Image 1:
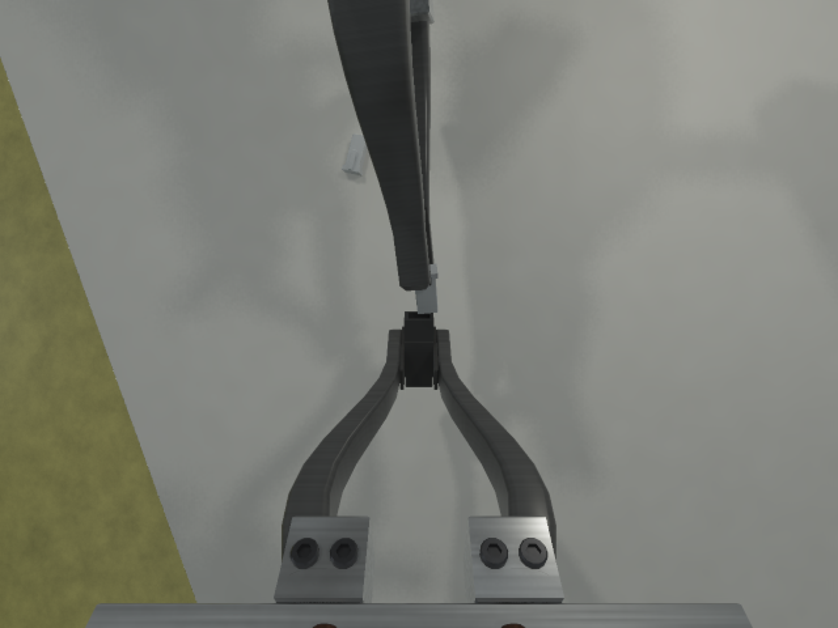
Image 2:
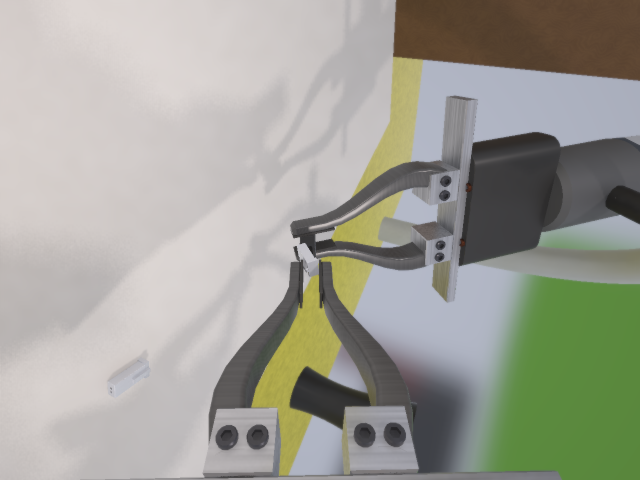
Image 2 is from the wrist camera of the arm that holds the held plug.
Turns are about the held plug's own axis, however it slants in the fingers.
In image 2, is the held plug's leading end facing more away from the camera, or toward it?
away
